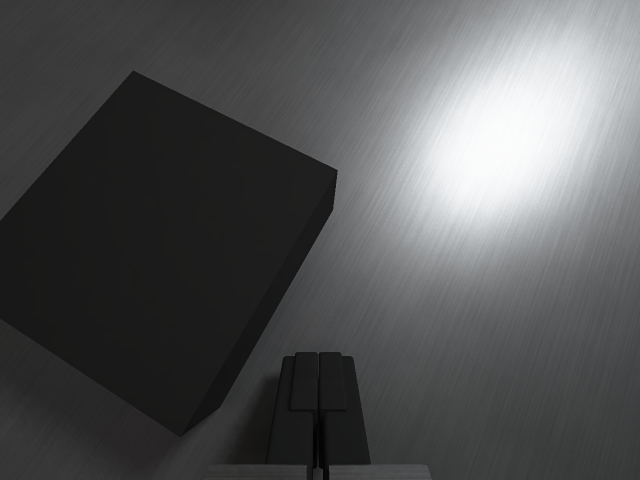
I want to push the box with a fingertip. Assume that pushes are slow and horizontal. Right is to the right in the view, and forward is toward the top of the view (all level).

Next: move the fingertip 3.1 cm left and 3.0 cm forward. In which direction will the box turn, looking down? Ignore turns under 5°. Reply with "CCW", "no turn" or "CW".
no turn

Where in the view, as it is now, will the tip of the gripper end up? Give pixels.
[235, 290]
